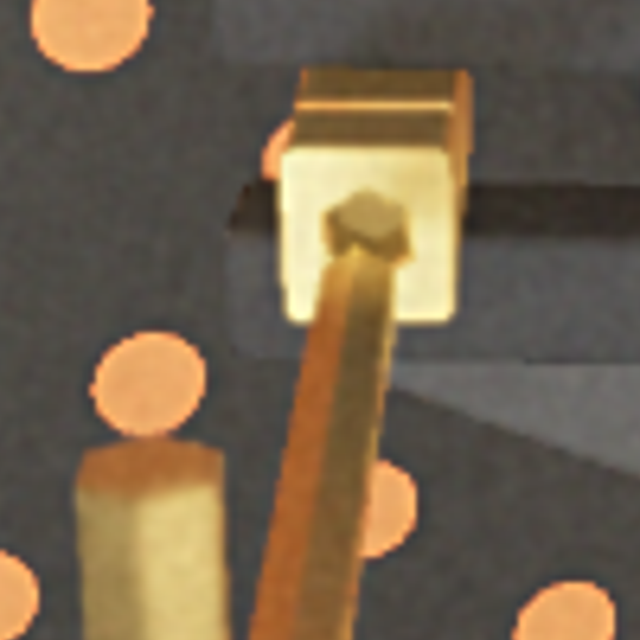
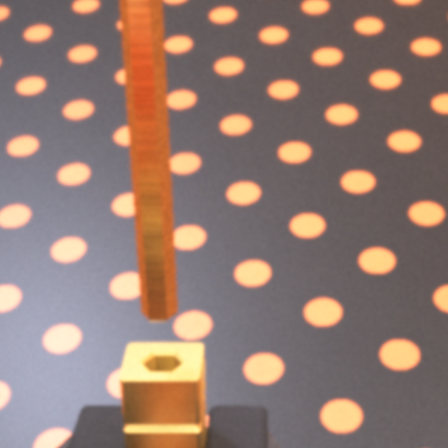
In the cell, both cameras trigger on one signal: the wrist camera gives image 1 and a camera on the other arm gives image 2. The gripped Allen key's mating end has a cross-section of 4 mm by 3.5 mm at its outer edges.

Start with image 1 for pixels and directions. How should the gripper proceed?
It's lined up and straight, so guide it straight in.
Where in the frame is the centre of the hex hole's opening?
[367, 236]
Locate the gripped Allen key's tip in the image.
[359, 285]
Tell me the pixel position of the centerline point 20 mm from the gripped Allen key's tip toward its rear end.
[328, 470]
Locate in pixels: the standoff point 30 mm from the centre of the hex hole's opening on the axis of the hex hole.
[321, 511]
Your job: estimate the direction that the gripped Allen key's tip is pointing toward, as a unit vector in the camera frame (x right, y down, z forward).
[0.00, -0.38, 0.92]
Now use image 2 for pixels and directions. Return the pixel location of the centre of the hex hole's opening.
[162, 361]
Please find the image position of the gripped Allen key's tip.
[159, 314]
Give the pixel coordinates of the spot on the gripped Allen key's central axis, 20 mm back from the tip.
[149, 140]
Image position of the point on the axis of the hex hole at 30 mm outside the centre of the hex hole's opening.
[147, 102]
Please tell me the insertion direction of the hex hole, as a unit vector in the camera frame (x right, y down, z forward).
[0.01, 0.88, 0.47]
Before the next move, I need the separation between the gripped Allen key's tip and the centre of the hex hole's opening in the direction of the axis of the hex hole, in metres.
0.006 m
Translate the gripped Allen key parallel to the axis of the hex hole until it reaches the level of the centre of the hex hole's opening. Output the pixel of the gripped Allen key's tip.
[162, 361]
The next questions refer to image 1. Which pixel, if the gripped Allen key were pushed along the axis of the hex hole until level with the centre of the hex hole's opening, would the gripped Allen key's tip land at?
[367, 236]
